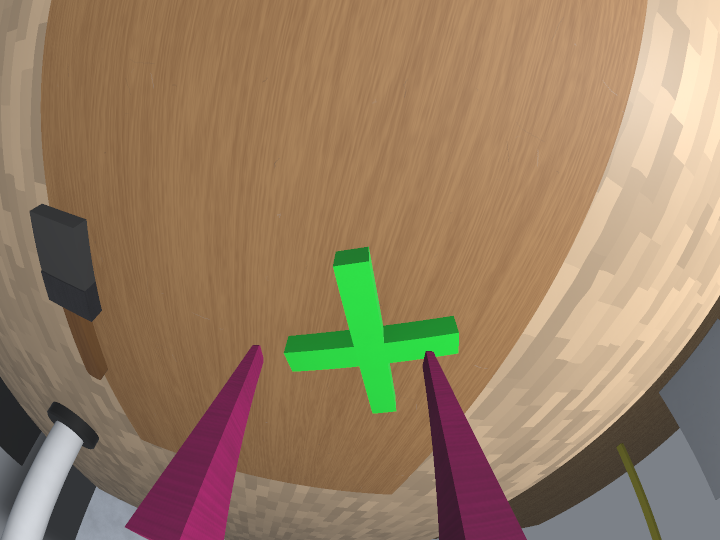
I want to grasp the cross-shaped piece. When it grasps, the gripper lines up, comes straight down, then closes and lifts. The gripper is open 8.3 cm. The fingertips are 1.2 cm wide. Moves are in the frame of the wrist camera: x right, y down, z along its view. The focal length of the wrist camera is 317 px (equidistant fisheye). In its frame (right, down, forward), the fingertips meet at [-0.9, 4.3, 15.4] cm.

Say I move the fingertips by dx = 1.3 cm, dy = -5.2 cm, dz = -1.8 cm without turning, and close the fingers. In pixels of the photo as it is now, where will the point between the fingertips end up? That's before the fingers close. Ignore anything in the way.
[368, 250]

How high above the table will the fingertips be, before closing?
0.5 cm

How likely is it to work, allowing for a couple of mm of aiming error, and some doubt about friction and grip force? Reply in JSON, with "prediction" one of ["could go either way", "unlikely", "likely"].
{"prediction": "likely"}
